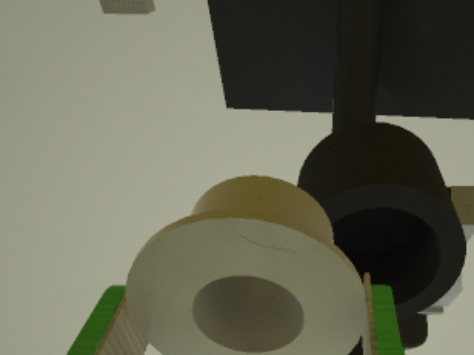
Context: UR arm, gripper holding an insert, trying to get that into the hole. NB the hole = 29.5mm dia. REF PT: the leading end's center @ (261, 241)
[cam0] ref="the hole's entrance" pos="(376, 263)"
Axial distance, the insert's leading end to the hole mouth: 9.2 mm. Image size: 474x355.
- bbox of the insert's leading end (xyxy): [189, 176, 332, 292]
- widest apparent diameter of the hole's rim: 130 px
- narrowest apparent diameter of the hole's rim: 100 px
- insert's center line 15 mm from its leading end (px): (252, 294)
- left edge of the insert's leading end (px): (190, 240)
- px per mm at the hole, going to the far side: 3.4
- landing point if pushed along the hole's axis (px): (267, 215)
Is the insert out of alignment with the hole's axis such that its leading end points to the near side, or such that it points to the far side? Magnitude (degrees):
1° to the near side
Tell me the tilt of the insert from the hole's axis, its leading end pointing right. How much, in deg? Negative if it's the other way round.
-1
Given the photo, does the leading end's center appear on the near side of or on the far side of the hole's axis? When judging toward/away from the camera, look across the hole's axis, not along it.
near side
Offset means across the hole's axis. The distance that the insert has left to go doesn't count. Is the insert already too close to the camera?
Yes
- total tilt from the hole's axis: 1°
